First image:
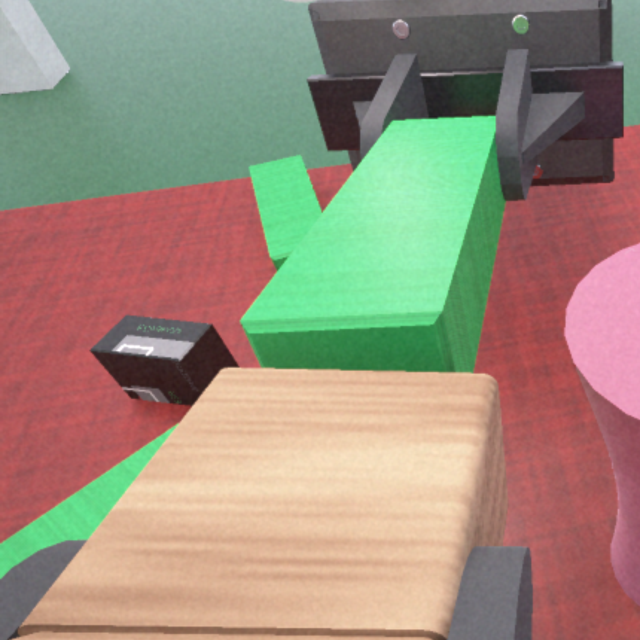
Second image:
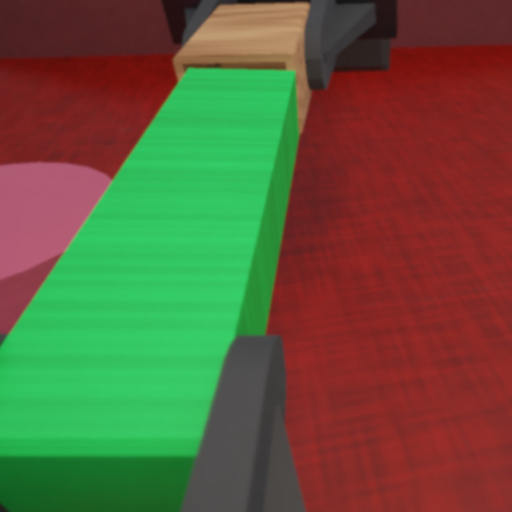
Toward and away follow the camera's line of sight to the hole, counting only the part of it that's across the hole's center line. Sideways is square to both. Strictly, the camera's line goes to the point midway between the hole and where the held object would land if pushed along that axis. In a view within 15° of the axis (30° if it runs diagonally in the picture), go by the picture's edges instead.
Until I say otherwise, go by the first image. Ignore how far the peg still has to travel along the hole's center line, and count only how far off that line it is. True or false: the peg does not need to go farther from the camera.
False
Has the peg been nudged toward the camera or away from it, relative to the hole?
Toward it
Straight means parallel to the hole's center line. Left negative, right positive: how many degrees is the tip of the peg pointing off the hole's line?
2°
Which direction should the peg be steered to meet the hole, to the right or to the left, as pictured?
It should be steered to the right.
